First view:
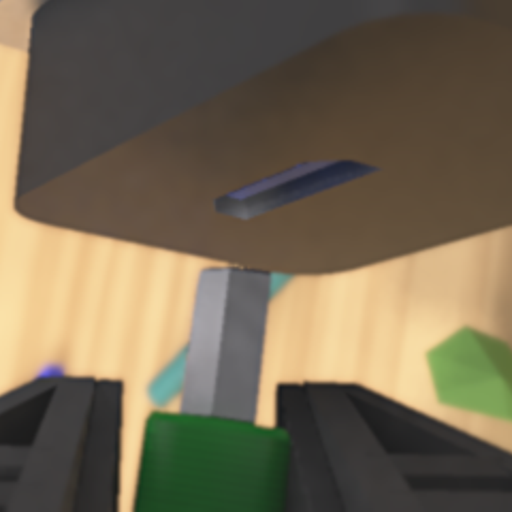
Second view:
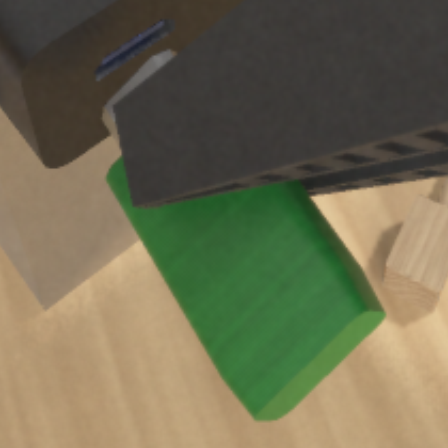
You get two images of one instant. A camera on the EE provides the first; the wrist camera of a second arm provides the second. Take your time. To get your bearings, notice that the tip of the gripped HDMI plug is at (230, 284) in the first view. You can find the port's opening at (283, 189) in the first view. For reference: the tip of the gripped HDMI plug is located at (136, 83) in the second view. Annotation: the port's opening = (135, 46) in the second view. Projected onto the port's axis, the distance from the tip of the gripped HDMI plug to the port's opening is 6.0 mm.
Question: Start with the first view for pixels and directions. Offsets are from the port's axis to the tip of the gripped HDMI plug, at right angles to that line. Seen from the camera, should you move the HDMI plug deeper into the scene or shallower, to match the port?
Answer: Shallower
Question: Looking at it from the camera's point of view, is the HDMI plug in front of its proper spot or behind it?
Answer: behind
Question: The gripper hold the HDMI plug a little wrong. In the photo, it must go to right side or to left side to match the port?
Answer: Right side
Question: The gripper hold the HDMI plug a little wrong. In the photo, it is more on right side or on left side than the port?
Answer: Left side
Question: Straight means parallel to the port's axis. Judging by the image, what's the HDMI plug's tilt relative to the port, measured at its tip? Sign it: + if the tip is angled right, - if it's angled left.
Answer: 7°
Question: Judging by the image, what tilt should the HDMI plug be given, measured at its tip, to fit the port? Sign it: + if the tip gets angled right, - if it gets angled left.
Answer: -7°
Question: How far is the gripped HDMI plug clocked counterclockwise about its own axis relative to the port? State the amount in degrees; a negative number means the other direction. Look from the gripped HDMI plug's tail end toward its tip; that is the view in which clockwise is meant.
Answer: +34
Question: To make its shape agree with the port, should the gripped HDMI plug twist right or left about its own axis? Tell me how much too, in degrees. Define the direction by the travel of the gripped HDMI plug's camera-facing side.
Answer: right, 34°
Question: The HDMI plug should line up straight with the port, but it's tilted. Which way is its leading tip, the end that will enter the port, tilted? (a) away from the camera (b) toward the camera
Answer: b
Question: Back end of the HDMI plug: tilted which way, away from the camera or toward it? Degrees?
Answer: Away from the camera, 4°
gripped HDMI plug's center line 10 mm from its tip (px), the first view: (210, 443)
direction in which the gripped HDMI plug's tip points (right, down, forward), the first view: [0.14, -0.90, 0.42]
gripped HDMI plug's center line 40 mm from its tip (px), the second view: (291, 321)
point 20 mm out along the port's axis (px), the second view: (220, 142)
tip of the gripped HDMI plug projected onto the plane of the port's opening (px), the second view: (112, 55)
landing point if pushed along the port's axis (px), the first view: (230, 198)
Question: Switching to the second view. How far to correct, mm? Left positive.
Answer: -3 mm
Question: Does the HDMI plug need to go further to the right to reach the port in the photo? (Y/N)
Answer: Y
